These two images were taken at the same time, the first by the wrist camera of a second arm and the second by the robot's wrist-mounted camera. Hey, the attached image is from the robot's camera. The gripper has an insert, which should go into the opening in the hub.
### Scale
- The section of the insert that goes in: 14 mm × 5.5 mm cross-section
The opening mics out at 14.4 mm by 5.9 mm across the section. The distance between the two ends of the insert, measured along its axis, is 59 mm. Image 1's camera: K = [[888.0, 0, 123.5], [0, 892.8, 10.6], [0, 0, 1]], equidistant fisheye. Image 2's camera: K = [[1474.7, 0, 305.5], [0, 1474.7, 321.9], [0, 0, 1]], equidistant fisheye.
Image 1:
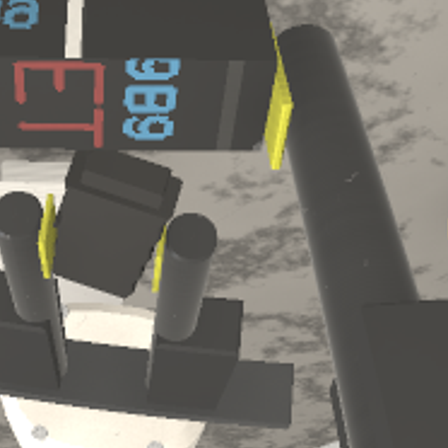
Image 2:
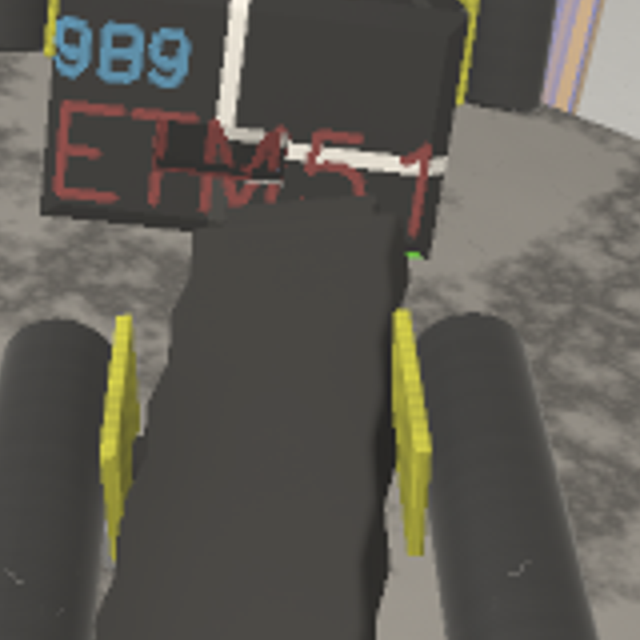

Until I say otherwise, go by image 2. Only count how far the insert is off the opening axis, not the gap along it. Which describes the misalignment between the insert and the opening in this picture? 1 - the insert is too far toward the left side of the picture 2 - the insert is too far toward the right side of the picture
2

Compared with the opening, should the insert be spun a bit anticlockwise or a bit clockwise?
clockwise

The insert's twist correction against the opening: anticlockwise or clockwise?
The twist correction is clockwise.

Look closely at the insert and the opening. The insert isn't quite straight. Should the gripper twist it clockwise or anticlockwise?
clockwise

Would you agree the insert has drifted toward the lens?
No

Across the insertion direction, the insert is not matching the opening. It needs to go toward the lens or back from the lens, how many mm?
Toward the lens, 1.3 mm.

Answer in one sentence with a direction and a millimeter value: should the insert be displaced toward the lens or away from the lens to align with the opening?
It should be displaced 1.3 mm toward the lens.

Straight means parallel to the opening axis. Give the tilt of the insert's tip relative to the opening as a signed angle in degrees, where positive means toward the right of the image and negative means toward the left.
+8.2°

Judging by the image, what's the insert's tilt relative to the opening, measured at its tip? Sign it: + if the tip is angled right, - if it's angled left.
8.2°

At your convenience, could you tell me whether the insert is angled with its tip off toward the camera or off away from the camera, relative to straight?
Toward

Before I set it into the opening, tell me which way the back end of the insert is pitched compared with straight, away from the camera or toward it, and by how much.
Away from the camera by 16.7°

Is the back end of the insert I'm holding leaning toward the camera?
No.

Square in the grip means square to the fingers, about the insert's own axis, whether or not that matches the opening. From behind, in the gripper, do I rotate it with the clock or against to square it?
with

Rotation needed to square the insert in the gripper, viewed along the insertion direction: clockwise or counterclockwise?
Clockwise
